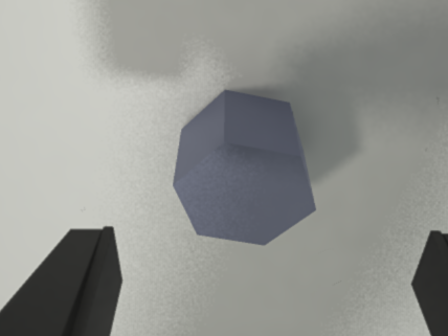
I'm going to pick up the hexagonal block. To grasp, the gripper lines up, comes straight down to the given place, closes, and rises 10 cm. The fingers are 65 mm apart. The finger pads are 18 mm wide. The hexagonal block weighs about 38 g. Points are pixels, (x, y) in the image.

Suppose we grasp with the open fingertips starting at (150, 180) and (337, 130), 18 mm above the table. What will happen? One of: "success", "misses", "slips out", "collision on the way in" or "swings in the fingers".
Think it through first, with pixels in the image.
Way in: clear.
The fingers overlap it by 12 mm from their tips.
Width at the pads: 40 mm
Once gripped, the pads press on it head-on.
Weight: about 38 g
Center of mass: (244, 167), 8 mm horizontally from the middle of where it's gripped
The pads can hold that.
Answer: success
